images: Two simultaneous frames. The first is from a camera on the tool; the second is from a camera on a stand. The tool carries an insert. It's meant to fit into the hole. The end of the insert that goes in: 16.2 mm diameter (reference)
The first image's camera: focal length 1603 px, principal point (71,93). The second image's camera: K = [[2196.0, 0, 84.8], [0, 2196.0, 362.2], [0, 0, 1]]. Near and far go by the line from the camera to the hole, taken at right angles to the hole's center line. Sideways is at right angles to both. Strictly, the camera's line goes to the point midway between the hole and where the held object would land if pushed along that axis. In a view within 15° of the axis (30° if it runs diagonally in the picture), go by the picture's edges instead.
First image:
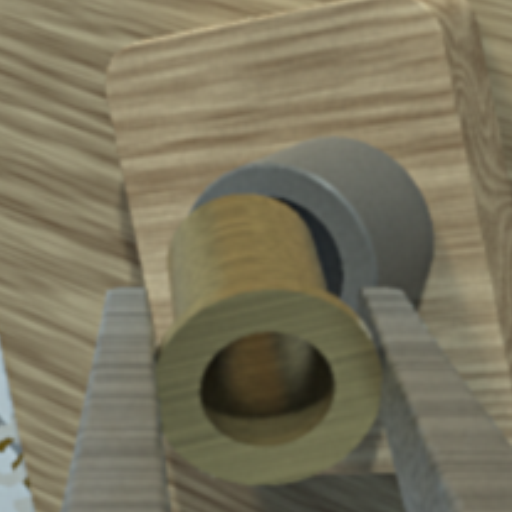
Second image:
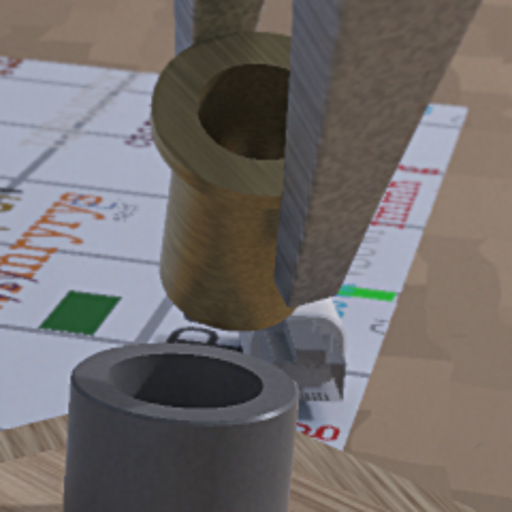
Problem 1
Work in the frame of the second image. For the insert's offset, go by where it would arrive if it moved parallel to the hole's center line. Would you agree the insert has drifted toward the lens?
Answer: No

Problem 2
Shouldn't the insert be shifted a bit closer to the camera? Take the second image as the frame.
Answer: Yes

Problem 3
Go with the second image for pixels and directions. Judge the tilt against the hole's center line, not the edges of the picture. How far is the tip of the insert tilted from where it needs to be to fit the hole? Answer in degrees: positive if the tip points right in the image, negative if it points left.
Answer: -3°

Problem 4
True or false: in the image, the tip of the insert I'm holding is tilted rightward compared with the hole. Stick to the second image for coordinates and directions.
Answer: False

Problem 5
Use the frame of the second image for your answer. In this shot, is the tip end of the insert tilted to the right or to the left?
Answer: It's tilted to the left.

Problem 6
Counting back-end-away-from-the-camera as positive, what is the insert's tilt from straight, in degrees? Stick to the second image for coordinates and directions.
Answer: -34 degrees

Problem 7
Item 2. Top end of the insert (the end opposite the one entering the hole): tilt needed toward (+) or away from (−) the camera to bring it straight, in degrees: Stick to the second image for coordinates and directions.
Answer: -34°

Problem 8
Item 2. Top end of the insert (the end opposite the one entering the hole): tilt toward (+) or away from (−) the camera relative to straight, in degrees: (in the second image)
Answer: 34°

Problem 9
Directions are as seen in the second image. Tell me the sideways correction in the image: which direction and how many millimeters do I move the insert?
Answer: Left, 4.3 mm
